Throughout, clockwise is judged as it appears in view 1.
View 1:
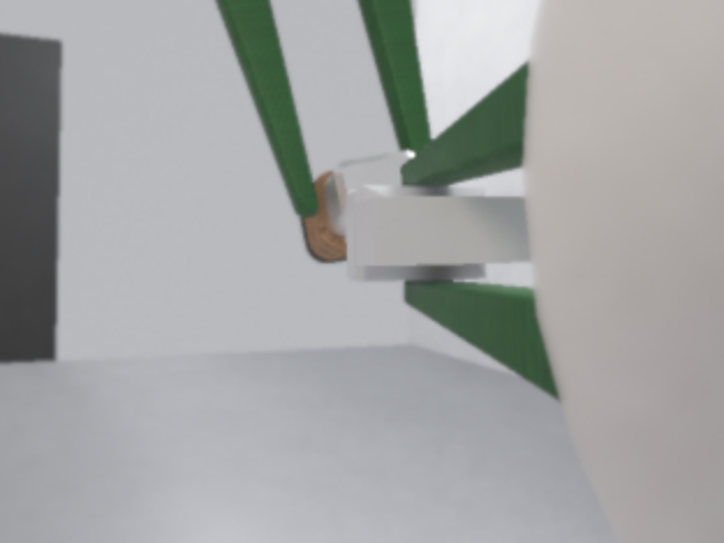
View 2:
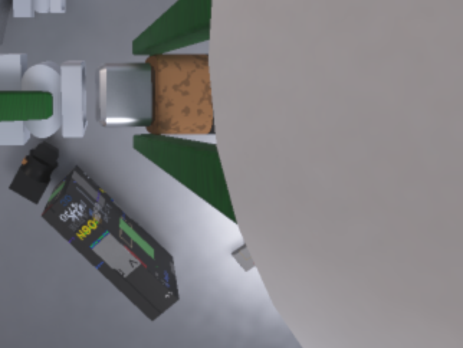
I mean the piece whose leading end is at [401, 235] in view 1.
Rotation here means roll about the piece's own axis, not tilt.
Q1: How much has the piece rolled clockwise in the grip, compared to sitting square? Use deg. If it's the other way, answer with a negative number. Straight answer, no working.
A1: 0
